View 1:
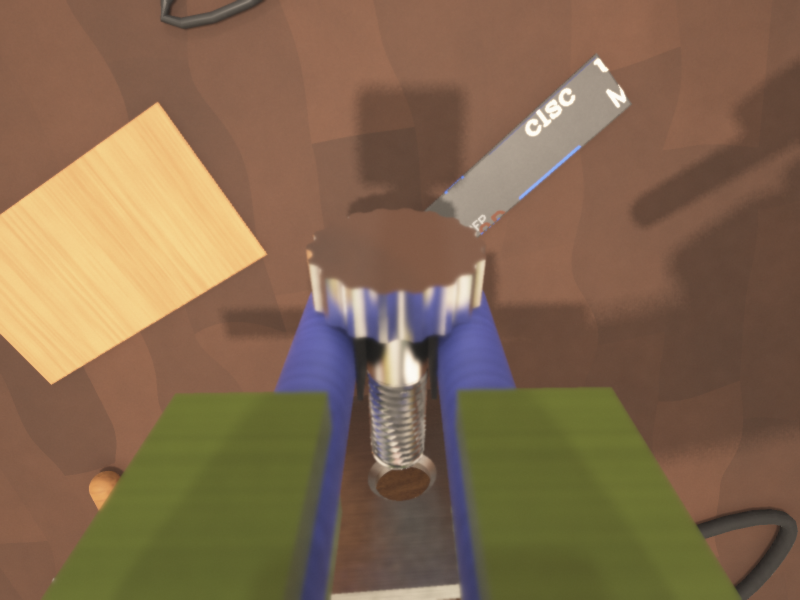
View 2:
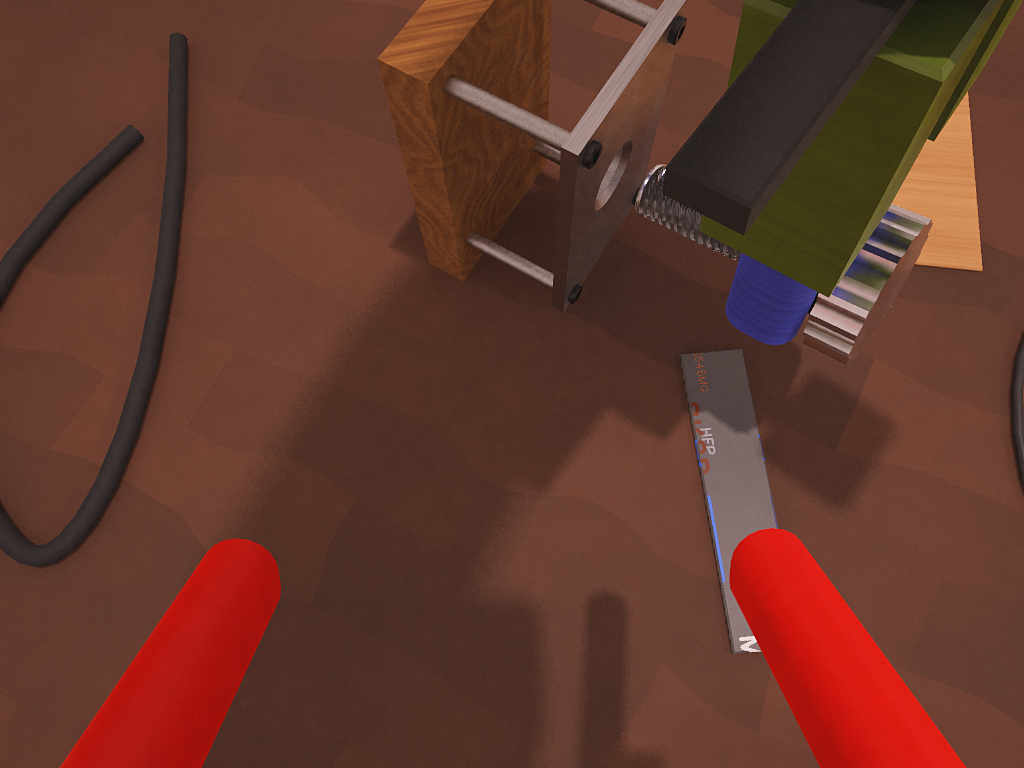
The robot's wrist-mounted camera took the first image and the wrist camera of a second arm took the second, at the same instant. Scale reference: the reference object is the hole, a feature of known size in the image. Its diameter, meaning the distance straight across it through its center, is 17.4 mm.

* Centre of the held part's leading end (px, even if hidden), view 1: [397, 448]
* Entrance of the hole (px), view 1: [402, 474]
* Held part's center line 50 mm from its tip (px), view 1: [396, 312]
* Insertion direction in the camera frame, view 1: [0.11, 0.92, 0.37]
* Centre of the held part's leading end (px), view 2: [650, 189]
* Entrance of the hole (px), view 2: [613, 175]
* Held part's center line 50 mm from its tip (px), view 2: [818, 263]
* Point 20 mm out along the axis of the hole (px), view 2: [676, 206]
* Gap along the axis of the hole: 11 mm
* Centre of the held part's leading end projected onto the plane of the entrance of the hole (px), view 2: [614, 171]
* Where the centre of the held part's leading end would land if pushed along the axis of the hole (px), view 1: [401, 478]

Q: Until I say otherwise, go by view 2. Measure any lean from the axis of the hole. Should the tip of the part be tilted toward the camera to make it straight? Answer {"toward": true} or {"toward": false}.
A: {"toward": true}

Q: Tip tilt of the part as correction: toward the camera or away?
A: As correction, the tip should be tilted 14° toward the camera.

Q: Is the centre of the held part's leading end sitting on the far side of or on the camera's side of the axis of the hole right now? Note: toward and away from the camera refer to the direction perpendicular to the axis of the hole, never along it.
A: Camera's side

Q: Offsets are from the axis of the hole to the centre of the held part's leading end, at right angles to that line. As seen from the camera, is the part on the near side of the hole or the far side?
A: near
